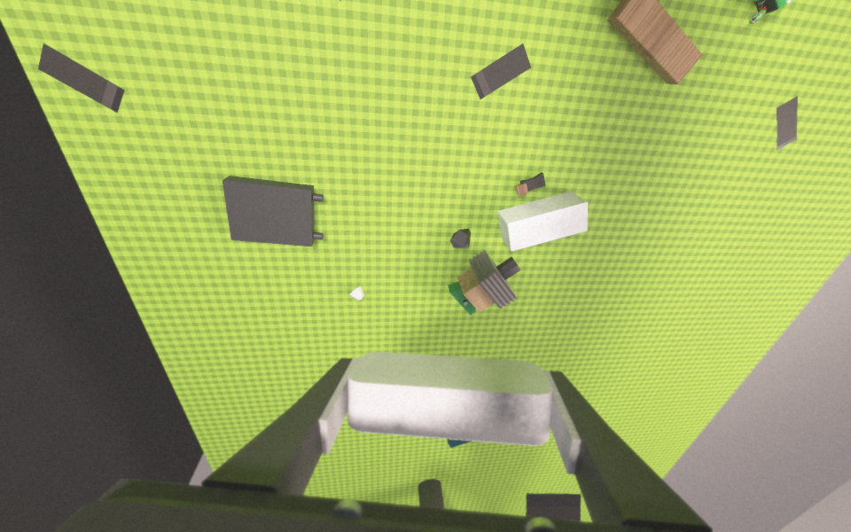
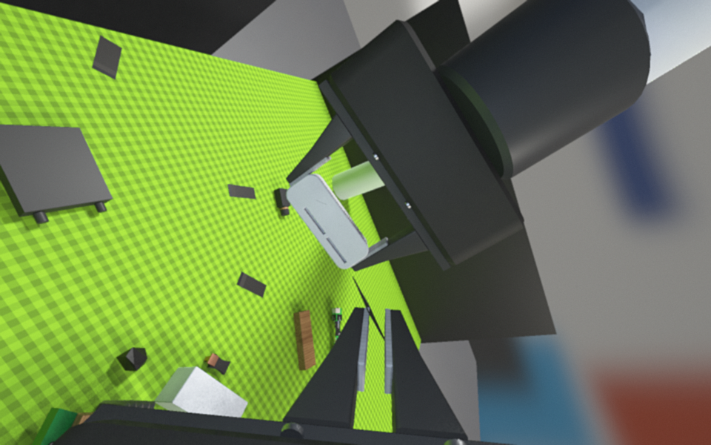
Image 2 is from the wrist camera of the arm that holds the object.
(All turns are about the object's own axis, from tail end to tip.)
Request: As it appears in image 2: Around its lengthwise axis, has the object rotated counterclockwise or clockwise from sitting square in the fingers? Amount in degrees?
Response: 30° counterclockwise

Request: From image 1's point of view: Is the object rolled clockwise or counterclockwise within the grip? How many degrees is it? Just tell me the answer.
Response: 30° clockwise

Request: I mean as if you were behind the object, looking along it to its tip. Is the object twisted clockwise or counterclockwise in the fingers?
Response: Counterclockwise

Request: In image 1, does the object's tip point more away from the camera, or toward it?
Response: Toward
